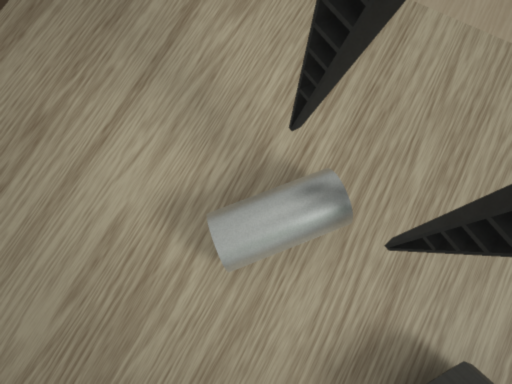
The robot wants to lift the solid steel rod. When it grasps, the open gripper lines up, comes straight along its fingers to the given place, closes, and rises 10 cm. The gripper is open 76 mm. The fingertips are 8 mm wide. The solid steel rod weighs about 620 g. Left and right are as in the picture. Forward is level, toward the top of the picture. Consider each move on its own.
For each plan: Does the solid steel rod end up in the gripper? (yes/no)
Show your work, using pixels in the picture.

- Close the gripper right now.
Open fingertips: (296, 129) and (387, 241)
Their height above the table: 40 mm
Way in: clear.
Between the pads: nothing. They close 3 mm short of it.
Answer: no

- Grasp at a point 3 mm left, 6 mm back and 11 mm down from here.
Open fingertips: (288, 146) and (373, 252)
Their height above the table: 29 mm
Way in: clear.
The fingers overlap it by 10 mm from their tips.
They meet a corner or a slope.
That's too steep for friction to hold.
Answer: no

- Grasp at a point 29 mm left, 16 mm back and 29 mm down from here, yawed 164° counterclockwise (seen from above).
Open fingertips: (259, 163) and (305, 278)
Their height above the table: 11 mm
Way in: clear.
The fingers overlap it by 30 mm from their tips.
Width at the pads: 36 mm
Once gripped, the pads press on it head-on.
Weight: about 620 g
Center of mass: (278, 219)
The pads can hold that.
Answer: yes

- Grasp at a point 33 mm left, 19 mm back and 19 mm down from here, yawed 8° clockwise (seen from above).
Open fingertips: (245, 167) and (309, 282)
Their height above the table: 21 mm
Way in: clear.
The fingers overlap it by 19 mm from their tips.
Width at the pads: 36 mm
Once gripped, the pads press on it about 10° from head-on.
Weight: about 620 g
Center of mass: (278, 219)
The pads can hold that.
Answer: yes

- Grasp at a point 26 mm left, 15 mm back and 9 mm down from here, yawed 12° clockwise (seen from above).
Open fingertips: (263, 153) and (321, 278)
Their height above the table: 31 mm
Way in: clear.
The fingers overlap it by 7 mm from their tips.
They meet a corner or a slope.
That's too steep for friction to hold.
Answer: no

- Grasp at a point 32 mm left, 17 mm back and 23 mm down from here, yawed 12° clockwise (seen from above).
Open fingertips: (251, 164) and (304, 280)
Their height above the table: 17 mm
Way in: clear.
The fingers overlap it by 23 mm from their tips.
Width at the pads: 36 mm
Once gripped, the pads press on it about 5° from head-on.
Weight: about 620 g
Center of mass: (278, 219)
The pads can hold that.
Answer: yes
